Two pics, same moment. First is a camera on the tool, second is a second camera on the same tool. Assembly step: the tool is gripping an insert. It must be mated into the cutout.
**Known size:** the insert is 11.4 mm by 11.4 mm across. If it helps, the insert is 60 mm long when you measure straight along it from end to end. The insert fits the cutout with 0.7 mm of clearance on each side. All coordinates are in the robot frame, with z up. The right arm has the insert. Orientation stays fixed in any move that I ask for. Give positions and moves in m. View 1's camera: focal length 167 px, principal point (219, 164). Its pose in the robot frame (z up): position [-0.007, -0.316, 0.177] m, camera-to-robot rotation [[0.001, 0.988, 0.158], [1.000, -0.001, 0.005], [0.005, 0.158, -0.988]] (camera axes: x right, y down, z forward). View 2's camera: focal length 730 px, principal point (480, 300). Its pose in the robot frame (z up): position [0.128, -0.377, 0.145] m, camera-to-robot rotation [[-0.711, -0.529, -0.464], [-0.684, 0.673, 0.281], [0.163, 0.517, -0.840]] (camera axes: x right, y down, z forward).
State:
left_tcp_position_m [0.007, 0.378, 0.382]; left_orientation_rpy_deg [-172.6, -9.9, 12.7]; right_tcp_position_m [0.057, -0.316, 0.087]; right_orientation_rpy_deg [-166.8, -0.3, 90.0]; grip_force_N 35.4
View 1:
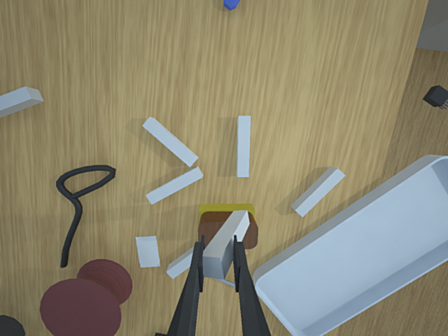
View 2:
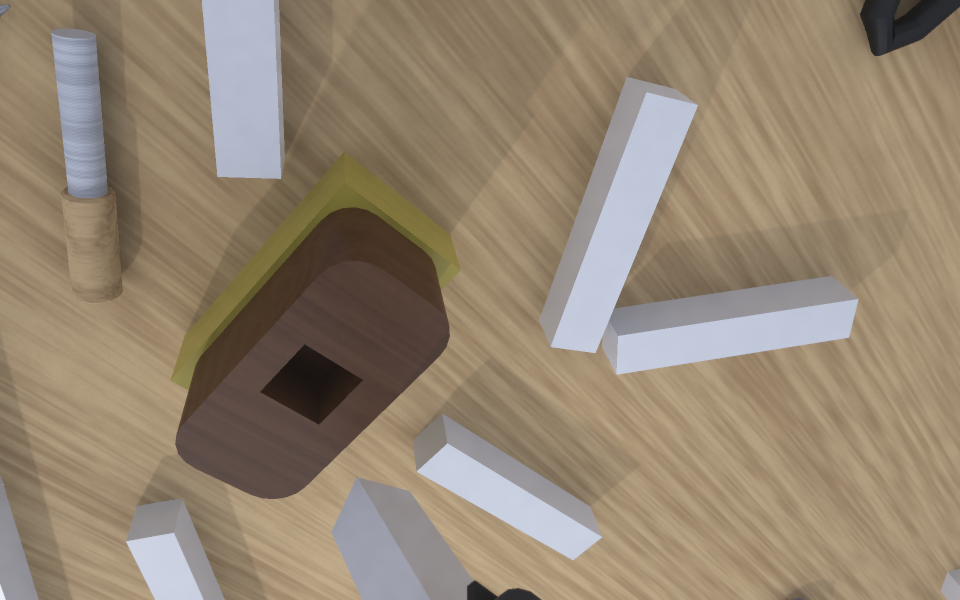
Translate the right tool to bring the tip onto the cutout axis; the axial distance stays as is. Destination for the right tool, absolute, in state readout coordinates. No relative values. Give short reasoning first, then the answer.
Now at [0.057, -0.316, 0.087]
Move by [0.023, -0.012, 0.000]
x: 0.057 + 0.023 = 0.080
y: -0.316 - 0.012 = -0.328
z: 0.087 + 0.000 = 0.087
=> [0.080, -0.328, 0.087]

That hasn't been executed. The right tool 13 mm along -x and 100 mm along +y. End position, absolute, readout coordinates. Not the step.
[0.044, -0.216, 0.087]
